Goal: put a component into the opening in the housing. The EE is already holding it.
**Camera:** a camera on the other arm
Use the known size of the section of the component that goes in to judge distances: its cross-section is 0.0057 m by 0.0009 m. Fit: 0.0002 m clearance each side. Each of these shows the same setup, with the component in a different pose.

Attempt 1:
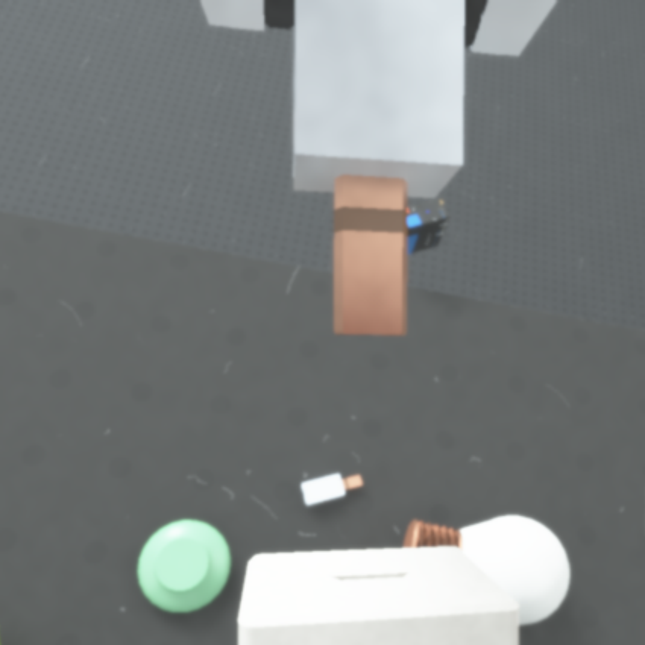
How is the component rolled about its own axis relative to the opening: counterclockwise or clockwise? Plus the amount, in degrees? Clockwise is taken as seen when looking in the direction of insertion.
0°
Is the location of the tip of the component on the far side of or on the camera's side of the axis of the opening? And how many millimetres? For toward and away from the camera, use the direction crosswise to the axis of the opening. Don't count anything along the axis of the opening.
0 mm
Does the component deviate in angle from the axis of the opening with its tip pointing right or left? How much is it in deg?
0°
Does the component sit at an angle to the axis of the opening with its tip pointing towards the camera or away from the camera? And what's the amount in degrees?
0°
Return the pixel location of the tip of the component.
(371, 334)

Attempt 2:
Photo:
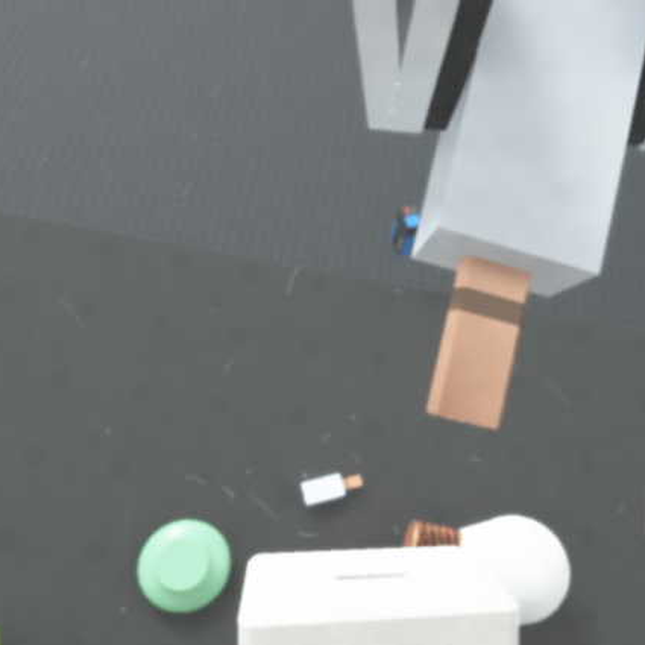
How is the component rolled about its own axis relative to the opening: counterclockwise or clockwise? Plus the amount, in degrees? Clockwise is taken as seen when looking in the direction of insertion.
0°
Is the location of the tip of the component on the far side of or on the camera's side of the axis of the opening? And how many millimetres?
camera's side, 2 mm
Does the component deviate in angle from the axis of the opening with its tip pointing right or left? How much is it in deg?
left, 12°
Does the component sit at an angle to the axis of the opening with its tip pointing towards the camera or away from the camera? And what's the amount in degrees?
towards, 7°
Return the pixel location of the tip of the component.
(465, 421)

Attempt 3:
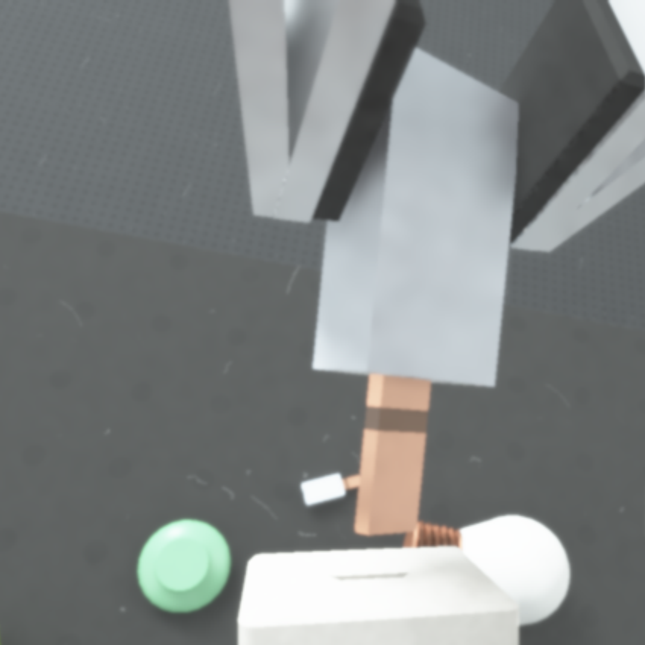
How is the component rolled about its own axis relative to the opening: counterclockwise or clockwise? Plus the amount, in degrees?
counterclockwise, 25°
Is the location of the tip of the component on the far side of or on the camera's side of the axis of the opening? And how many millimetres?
camera's side, 1 mm
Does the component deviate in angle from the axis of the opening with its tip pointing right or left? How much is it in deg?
left, 5°
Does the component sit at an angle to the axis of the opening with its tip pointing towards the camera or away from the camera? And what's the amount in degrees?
towards, 1°
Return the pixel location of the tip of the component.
(389, 531)

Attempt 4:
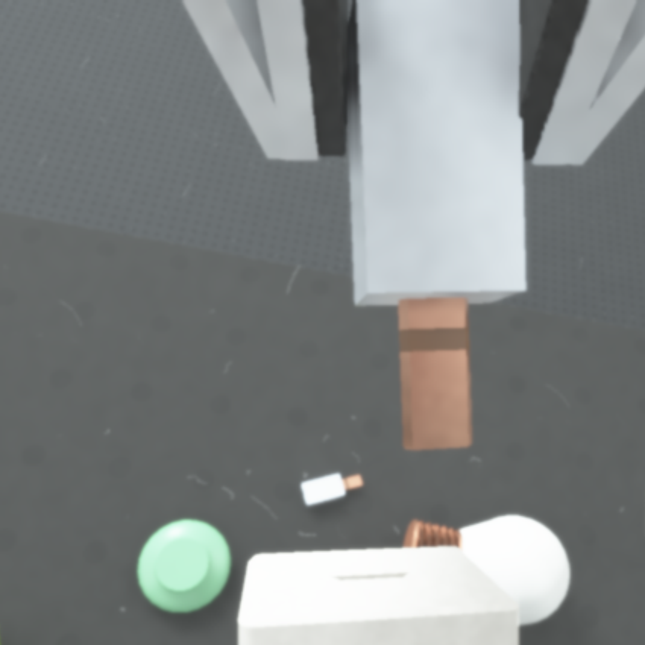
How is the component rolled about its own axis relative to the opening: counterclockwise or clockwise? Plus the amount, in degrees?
0°
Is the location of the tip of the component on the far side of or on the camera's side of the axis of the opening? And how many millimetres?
far side, 2 mm
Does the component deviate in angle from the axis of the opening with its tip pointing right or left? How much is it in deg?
right, 2°
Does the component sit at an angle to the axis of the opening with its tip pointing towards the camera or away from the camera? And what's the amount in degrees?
away, 1°
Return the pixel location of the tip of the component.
(439, 447)

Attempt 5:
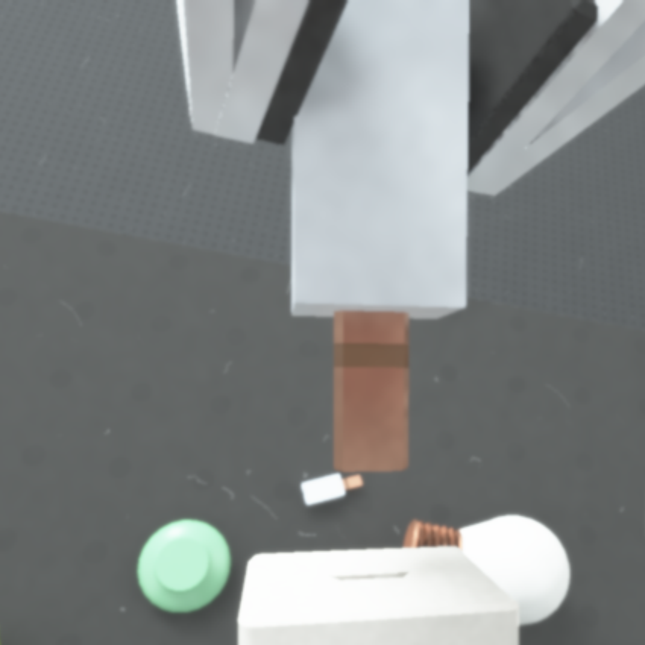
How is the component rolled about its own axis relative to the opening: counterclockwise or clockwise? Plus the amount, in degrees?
0°
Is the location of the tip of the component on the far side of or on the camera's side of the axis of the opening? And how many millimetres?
camera's side, 1 mm
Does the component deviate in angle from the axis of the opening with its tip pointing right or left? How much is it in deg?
0°
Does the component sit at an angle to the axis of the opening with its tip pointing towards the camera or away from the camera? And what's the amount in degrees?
0°
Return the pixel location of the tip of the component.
(372, 470)

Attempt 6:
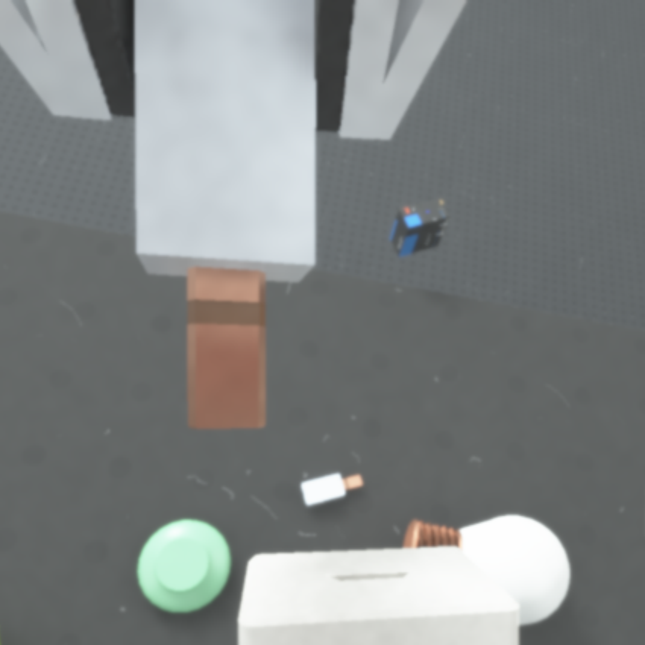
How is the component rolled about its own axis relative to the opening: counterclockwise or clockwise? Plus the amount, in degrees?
counterclockwise, 7°
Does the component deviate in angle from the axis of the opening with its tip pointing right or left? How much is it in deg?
0°
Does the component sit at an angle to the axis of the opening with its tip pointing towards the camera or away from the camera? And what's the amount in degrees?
0°
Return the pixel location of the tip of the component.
(227, 427)

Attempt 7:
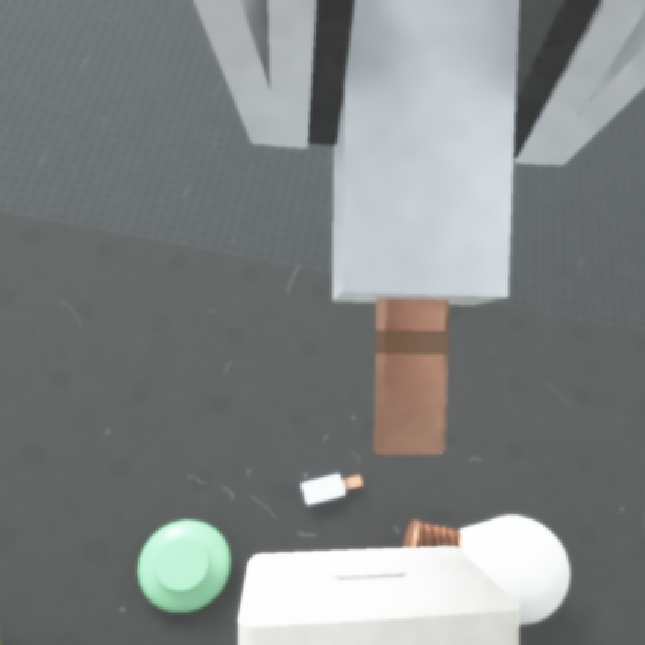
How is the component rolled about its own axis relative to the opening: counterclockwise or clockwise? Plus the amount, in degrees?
0°
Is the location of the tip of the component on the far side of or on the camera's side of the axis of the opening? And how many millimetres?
0 mm
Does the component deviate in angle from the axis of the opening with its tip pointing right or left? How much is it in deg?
left, 1°
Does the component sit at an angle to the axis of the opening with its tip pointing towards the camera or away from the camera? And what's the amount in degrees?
away, 3°
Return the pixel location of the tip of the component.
(411, 453)

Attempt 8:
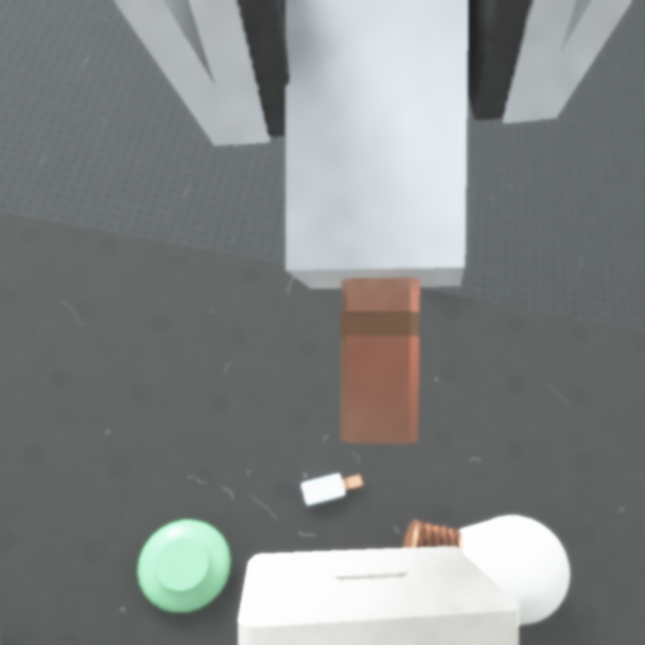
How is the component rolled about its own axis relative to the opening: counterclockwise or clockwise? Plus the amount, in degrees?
clockwise, 16°
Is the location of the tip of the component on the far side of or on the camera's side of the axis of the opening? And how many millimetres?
camera's side, 3 mm
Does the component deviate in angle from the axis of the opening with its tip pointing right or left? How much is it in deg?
0°
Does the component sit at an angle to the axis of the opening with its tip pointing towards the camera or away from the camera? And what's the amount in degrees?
0°
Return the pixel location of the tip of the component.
(378, 442)
